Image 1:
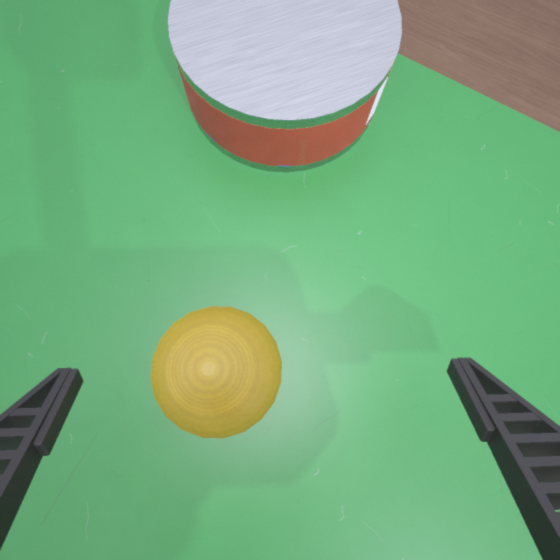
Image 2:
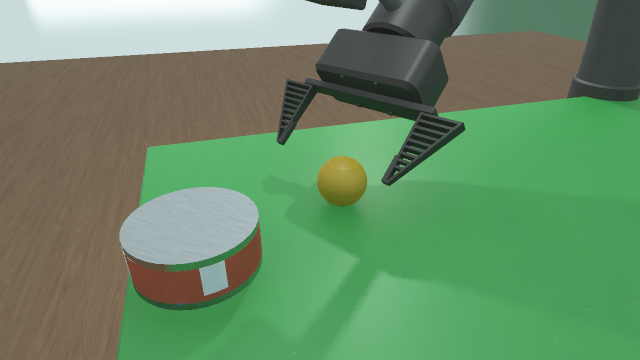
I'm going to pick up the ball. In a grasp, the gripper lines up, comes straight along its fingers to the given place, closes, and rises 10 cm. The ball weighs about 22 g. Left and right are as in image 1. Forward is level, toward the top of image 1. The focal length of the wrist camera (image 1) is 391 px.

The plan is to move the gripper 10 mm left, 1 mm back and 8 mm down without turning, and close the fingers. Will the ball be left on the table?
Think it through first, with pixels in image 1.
Open fingertips: [61, 376] and [406, 367]
Their height above the table: 25 mm
Way in: clear.
The fingers overlap it by 17 mm from their tips.
Width at the pads: 39 mm
Once gripped, the pads press on it about 15° from head-on.
Weight: about 22 g
Center of mass: [218, 369]
The pads can hold that.
Answer: No.
